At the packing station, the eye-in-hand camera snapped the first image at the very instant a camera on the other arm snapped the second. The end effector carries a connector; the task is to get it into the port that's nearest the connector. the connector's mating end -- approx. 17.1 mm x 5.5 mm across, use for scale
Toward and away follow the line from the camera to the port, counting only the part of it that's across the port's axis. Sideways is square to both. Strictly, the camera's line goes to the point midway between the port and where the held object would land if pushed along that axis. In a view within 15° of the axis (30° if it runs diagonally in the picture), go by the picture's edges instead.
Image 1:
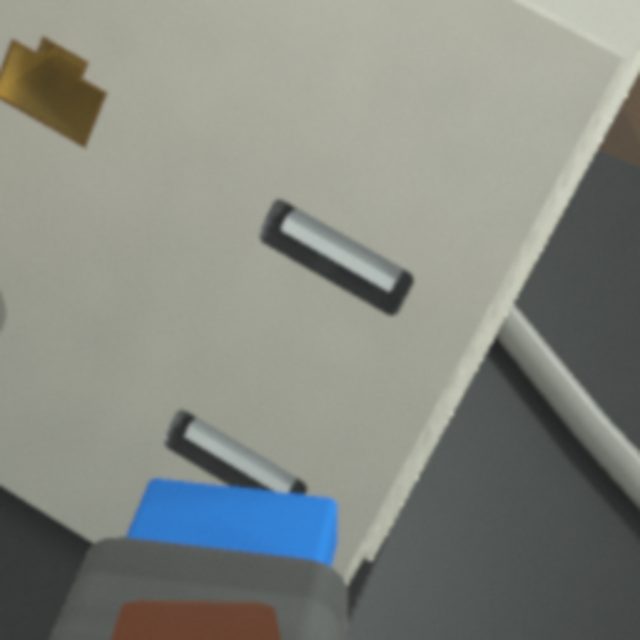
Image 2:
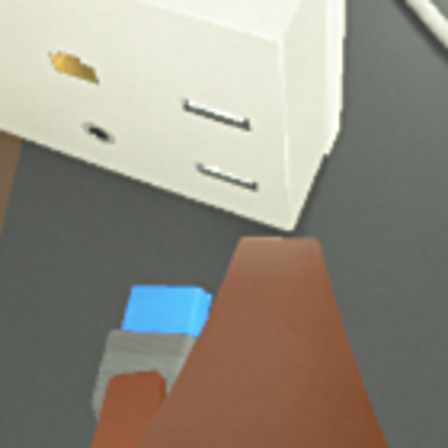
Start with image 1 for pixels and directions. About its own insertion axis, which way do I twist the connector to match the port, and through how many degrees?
Clockwise, through 22 degrees.
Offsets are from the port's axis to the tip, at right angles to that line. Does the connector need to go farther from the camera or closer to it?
Closer to the camera, by 1.4 mm.
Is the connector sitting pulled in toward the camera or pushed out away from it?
Pushed out away from the camera, 1.4 mm.
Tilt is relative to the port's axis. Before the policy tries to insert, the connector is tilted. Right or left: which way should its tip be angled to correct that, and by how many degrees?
Right, 11 degrees
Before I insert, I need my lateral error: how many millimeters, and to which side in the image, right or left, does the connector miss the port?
7.8 mm, right
